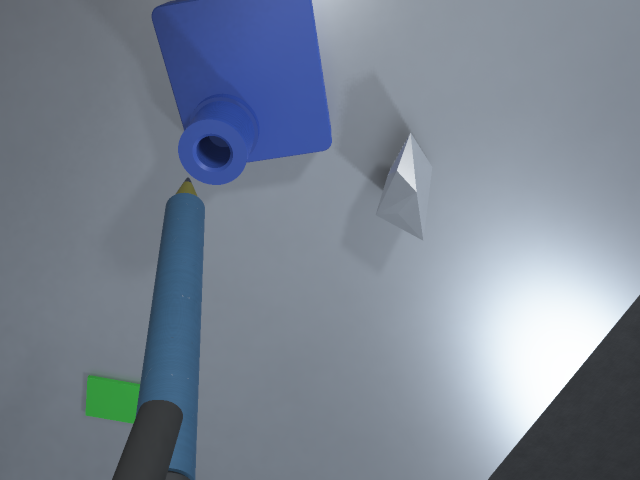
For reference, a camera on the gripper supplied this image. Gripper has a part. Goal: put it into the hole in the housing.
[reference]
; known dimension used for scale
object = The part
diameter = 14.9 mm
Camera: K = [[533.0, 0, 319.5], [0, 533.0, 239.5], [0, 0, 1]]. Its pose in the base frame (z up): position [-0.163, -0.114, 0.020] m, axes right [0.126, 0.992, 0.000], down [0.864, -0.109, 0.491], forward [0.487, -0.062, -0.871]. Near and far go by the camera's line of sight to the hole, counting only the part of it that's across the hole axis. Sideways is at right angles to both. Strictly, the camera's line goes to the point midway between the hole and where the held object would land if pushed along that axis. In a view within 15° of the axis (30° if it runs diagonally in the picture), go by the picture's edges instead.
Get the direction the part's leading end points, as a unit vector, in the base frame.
[-0.16, -0.13, -0.98]
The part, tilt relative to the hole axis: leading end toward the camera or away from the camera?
toward
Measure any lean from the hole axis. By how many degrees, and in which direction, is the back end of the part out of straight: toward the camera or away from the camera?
2°, away from the camera
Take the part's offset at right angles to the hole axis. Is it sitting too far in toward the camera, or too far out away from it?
Too far in toward the camera
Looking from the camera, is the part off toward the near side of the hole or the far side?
Near side
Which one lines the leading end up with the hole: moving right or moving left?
right
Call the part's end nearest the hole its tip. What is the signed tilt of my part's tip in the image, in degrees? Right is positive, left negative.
-11°
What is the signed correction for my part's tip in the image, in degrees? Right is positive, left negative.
11°
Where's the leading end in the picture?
(188, 179)
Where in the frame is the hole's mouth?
(212, 153)
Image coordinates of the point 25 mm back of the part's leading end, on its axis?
(185, 212)
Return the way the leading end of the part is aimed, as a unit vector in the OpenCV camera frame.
[-0.15, -0.60, 0.79]
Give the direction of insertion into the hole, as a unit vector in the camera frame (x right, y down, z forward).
[0.00, -0.49, 0.87]
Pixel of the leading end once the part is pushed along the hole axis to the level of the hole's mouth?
(205, 146)
